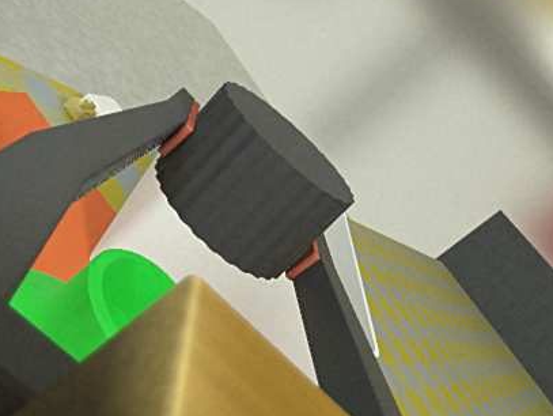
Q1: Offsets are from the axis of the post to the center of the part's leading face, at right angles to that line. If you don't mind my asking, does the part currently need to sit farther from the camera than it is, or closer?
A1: closer
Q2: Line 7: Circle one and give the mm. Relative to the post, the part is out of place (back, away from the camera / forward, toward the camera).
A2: Back, away from the camera, 18.5 mm
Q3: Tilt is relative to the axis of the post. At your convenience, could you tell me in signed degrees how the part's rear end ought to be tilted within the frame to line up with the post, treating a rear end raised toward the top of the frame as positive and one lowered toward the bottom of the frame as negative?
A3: -5°
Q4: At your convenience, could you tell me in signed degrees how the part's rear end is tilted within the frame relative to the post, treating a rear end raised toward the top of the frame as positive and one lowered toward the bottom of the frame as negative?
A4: +5°
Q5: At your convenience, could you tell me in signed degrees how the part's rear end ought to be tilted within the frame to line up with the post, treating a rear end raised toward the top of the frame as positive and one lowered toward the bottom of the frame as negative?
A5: -5°
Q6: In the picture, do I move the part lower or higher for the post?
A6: Move it lower in the picture.
